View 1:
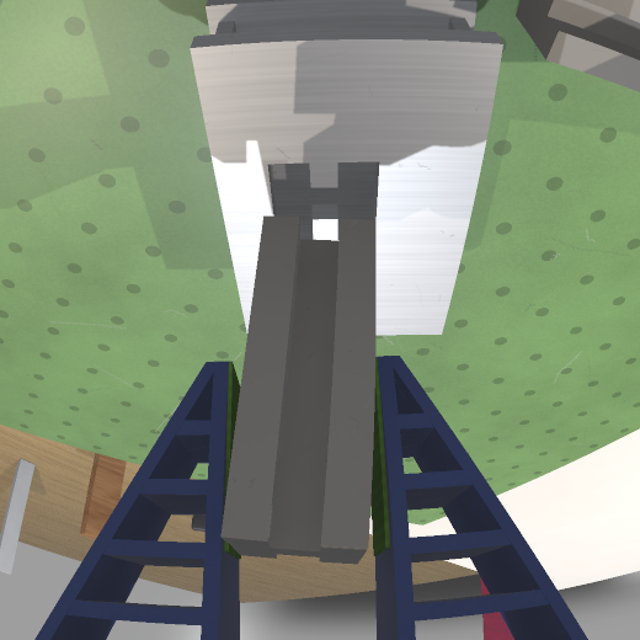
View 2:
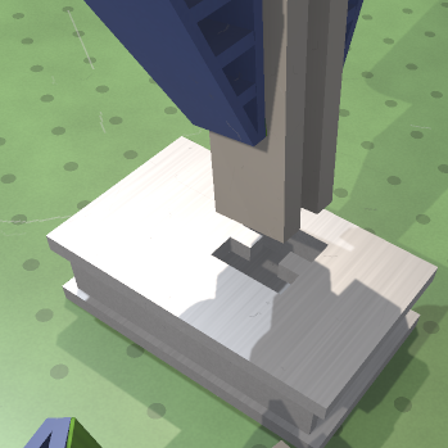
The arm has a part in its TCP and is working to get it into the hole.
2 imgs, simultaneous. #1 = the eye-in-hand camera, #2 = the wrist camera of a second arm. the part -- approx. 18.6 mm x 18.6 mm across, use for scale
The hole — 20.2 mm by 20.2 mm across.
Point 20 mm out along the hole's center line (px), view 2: (275, 181)
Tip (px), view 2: (274, 206)
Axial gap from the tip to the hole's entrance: 12.2 mm
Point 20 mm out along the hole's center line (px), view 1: (326, 283)
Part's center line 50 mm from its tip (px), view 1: (297, 538)
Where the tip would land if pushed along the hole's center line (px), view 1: (319, 205)
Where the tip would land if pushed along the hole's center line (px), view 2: (271, 246)
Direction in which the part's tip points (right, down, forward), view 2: [-0.01, 0.65, 0.76]
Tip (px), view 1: (319, 251)
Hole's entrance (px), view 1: (324, 203)
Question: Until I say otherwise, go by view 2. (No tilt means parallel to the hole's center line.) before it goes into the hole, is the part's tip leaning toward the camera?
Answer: yes
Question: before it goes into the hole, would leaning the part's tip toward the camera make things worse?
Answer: yes
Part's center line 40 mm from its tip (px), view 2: (274, 15)
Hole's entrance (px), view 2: (270, 249)
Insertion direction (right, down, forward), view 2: [-0.06, 0.57, 0.82]
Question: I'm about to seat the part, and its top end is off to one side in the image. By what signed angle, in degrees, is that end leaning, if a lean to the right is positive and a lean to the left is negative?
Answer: -3.2°
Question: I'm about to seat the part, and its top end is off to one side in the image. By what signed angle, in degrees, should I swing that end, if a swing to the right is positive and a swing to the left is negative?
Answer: 3.2°
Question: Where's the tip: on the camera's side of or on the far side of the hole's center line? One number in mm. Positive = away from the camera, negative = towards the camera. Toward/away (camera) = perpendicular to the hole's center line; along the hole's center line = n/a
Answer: 1.1
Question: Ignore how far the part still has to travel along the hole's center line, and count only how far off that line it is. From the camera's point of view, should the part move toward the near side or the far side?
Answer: Toward the near side.
